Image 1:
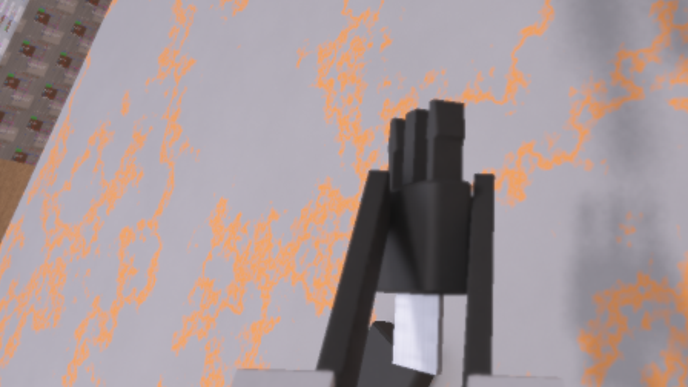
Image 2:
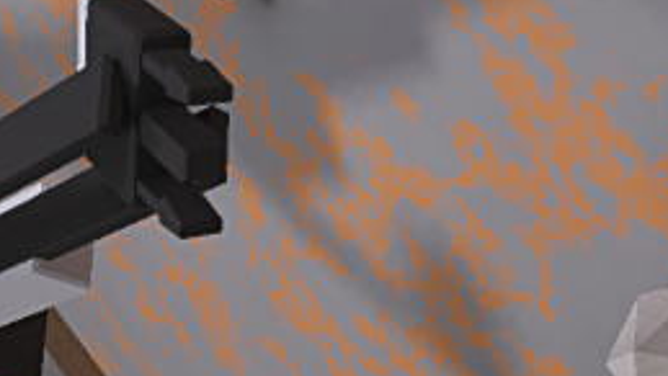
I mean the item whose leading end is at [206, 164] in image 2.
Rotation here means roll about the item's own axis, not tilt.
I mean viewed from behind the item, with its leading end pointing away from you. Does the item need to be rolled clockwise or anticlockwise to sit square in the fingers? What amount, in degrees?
anticlockwise, 29 degrees

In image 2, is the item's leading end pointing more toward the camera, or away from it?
toward

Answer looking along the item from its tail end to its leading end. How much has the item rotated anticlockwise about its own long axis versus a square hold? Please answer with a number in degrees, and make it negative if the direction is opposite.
-29

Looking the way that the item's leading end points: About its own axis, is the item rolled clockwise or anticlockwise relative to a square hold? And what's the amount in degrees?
clockwise, 29 degrees
